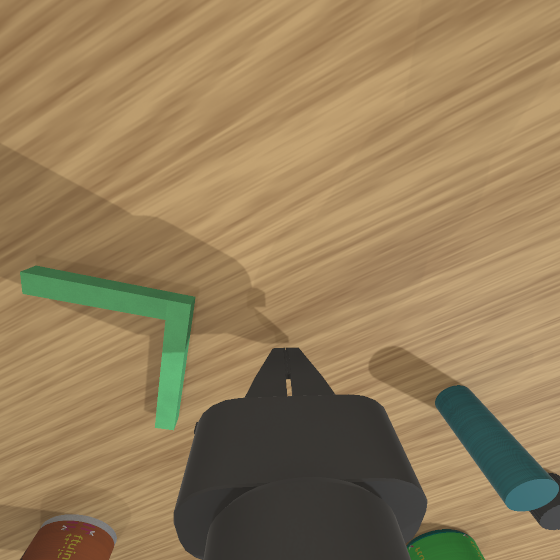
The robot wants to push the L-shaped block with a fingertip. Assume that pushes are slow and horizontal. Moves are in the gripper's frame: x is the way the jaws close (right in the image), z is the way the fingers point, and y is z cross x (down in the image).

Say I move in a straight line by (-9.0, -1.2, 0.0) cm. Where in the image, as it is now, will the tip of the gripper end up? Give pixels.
(155, 338)

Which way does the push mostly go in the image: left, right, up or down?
left

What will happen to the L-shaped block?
It slides along with almost no turn.
